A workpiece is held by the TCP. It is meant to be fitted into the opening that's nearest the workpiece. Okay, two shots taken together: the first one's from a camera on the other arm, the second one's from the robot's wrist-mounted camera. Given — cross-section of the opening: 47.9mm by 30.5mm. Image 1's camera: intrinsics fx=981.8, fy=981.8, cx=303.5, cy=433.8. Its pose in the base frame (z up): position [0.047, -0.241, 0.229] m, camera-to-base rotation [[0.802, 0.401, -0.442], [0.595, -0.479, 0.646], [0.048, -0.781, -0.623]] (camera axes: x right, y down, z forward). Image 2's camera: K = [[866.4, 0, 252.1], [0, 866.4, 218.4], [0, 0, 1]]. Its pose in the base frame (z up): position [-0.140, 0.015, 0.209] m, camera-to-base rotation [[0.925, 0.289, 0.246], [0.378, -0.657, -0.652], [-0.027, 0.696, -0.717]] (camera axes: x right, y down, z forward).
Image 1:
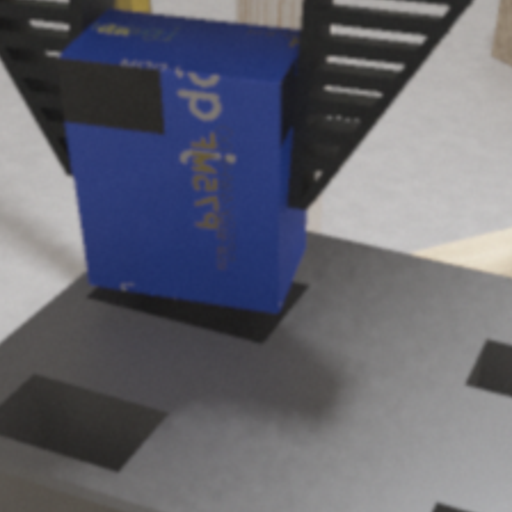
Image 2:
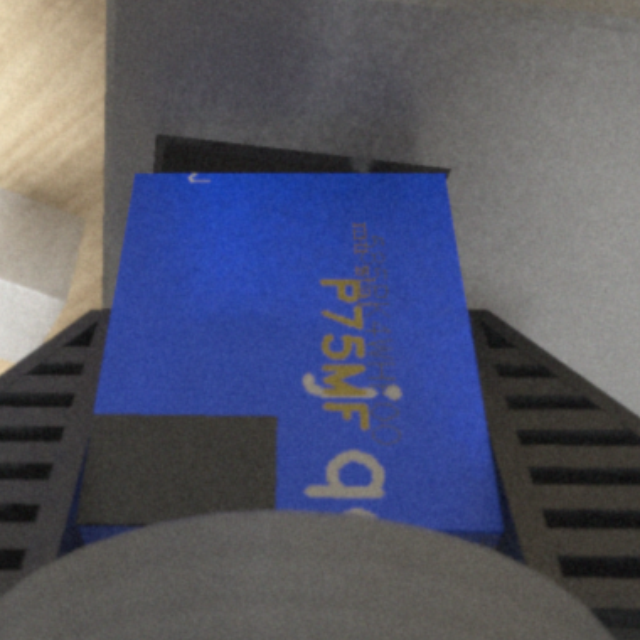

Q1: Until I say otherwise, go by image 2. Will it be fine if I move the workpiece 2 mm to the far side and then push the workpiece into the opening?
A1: Not yet. Swing the workpiece's rear end 4° to the near side, pivoting on its leading end. Turn it 9° clockwise, as seen from its rear end. Then make that move, and slide it straight in.
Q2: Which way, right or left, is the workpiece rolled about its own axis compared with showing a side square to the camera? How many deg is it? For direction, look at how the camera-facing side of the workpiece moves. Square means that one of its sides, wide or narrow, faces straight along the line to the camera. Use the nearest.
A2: 0°
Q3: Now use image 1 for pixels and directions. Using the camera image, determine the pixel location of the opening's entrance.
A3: [199, 291]
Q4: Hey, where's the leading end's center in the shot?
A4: [200, 266]
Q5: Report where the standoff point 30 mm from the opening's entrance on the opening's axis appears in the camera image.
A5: [197, 179]
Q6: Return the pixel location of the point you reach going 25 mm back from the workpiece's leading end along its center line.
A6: [195, 174]
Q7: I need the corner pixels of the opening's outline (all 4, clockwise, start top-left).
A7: [84, 297], [145, 245], [310, 285], [262, 344]
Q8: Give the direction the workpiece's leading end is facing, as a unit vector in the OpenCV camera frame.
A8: [-0.02, 0.74, 0.67]
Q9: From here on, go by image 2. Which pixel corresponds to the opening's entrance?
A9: [290, 218]
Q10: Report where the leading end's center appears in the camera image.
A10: [288, 236]
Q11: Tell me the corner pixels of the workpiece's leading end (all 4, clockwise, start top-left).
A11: [135, 172], [444, 172], [422, 291], [157, 289]
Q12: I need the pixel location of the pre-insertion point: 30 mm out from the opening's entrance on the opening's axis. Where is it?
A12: [291, 360]
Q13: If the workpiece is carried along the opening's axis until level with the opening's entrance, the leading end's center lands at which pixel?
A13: [288, 211]
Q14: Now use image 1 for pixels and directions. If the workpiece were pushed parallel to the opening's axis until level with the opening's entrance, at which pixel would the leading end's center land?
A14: [201, 287]
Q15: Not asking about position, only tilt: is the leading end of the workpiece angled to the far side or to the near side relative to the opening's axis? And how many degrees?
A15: Far side, 4°
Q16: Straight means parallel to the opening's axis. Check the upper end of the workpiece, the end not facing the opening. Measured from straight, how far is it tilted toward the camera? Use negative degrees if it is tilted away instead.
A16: 4°
